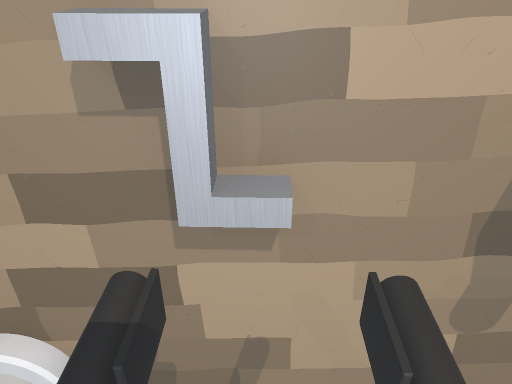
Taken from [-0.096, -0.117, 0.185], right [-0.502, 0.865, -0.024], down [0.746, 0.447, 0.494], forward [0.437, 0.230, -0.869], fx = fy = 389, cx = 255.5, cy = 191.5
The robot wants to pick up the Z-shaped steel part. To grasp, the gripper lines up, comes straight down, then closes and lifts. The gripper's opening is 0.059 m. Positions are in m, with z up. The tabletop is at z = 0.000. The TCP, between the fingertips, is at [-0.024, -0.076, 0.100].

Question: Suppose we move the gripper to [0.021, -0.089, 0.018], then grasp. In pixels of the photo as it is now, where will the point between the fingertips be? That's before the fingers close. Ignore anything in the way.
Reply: [197, 226]

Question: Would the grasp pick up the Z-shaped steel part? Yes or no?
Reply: No
